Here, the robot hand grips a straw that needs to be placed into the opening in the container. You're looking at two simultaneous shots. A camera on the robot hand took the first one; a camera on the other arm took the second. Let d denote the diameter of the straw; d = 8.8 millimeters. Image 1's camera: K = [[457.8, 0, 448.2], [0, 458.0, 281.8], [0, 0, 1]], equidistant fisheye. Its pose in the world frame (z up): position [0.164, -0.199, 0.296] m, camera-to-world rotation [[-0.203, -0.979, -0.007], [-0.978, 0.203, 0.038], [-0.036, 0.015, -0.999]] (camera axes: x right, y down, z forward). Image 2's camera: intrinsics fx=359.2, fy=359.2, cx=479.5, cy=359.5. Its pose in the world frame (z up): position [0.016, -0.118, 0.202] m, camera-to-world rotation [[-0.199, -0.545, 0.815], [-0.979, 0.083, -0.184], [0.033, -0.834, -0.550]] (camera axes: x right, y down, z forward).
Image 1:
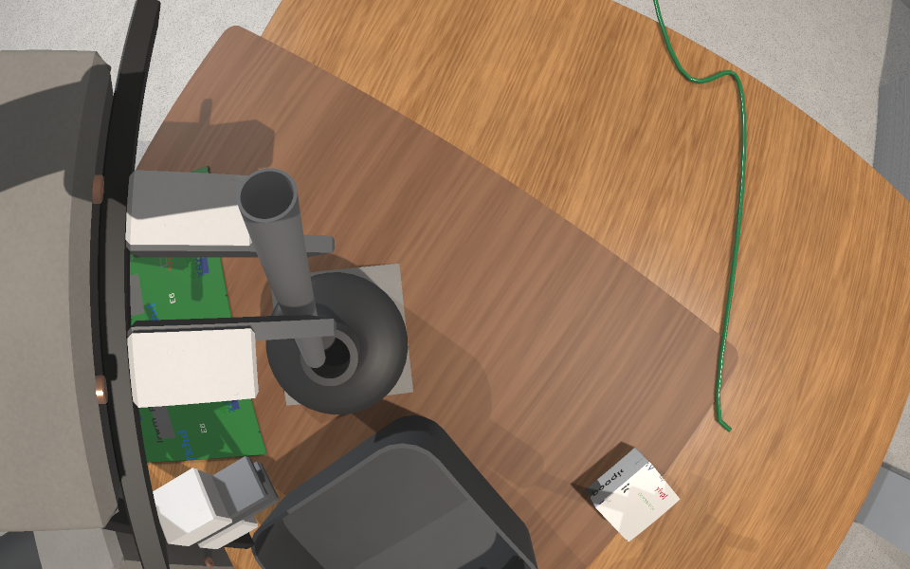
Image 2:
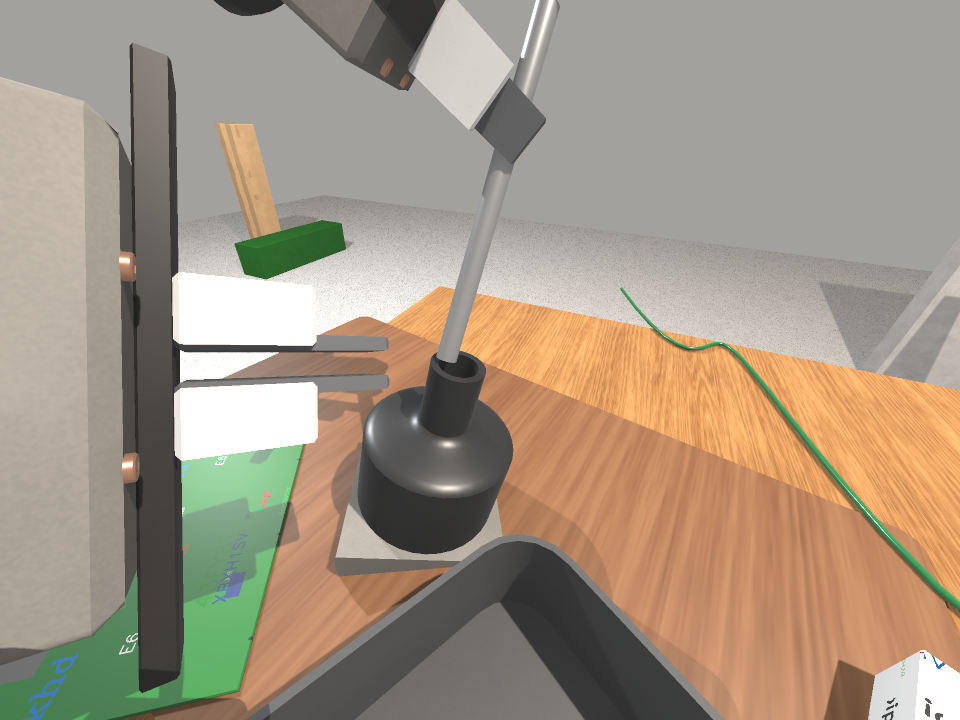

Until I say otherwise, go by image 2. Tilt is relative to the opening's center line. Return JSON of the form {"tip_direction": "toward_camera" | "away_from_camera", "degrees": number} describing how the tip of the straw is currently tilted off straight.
{"tip_direction": "toward_camera", "degrees": 19}
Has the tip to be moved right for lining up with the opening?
yes
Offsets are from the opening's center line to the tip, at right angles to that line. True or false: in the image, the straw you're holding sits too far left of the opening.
True
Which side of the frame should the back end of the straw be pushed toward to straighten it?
Left
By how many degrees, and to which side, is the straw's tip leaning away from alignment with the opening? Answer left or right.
2 degrees, left
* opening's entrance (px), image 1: [328, 357]
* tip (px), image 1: [314, 357]
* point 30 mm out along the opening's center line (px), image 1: [321, 370]
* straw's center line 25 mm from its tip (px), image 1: [310, 345]
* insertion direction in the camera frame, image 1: [-0.17, 0.01, 0.99]
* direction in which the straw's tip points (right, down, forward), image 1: [-0.22, 0.33, 0.92]
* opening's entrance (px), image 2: [458, 365]
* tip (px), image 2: [446, 359]
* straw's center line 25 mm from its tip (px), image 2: [462, 302]
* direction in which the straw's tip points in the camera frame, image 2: [-0.29, 0.93, 0.21]
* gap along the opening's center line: 2 mm
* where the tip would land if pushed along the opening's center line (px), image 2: [445, 362]
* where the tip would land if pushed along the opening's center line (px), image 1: [315, 356]
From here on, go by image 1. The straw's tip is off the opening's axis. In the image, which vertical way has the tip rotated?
Down
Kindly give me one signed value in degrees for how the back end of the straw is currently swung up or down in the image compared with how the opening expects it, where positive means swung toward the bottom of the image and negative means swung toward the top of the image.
-19°
